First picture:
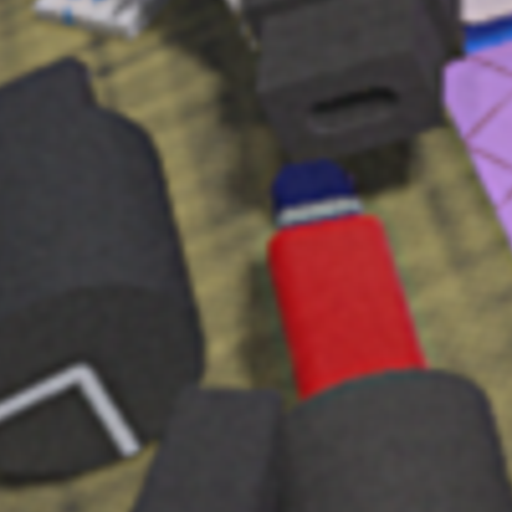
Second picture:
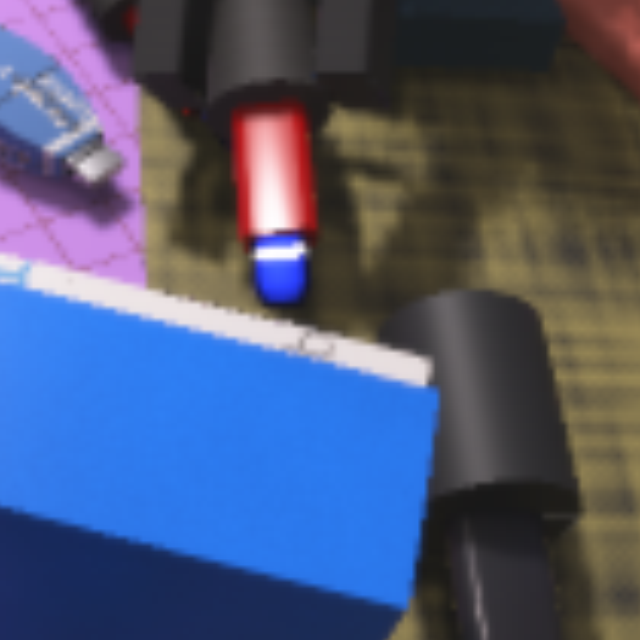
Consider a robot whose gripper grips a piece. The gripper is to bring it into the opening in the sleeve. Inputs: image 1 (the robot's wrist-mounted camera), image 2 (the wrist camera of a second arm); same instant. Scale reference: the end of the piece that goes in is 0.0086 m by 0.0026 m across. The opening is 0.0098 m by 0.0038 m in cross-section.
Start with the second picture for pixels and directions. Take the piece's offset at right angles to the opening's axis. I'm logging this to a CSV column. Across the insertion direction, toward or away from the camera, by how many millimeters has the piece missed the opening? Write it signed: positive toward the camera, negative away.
1.4

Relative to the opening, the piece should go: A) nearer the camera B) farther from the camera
B

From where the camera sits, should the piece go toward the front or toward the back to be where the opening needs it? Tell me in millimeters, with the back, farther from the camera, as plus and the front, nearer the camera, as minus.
+1.4 mm

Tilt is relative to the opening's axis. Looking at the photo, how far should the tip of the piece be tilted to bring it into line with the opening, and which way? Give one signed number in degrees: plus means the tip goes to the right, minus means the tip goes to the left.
-13°

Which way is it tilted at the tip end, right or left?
right

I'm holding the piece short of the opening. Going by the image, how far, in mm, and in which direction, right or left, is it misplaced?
4.5 mm, right

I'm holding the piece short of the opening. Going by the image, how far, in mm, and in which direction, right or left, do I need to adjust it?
4.5 mm, left
